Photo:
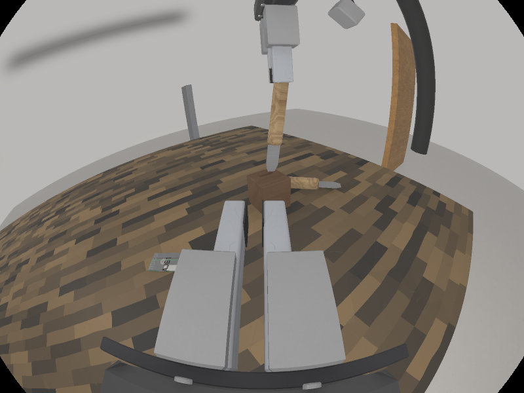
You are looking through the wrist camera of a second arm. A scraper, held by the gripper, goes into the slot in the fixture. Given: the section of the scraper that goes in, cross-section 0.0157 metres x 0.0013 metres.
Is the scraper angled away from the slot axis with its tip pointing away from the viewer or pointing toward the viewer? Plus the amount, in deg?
Toward, 8 degrees
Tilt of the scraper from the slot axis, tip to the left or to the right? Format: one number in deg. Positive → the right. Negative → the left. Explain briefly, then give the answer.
Tip at (271, 171)
50 mm back along its center line: (276, 128)
If it were straight, that would be at (269, 129)
The difference has a component of 7.3 px to the right
At about 0.93 px/mm, that's 7.3 / 0.93 = 7.8 mm
Its upper end leans asin(7.8 / 50) = 9° that way, so its tip points to the left
Answer: -9
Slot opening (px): (266, 174)
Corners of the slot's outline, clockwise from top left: (258, 176), (271, 171), (273, 173), (260, 177)
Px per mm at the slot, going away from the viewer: 0.4
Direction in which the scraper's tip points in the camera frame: [-0.10, 0.90, 0.42]
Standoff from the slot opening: 2.6 mm
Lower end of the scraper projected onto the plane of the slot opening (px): (271, 173)
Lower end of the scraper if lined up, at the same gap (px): (266, 172)
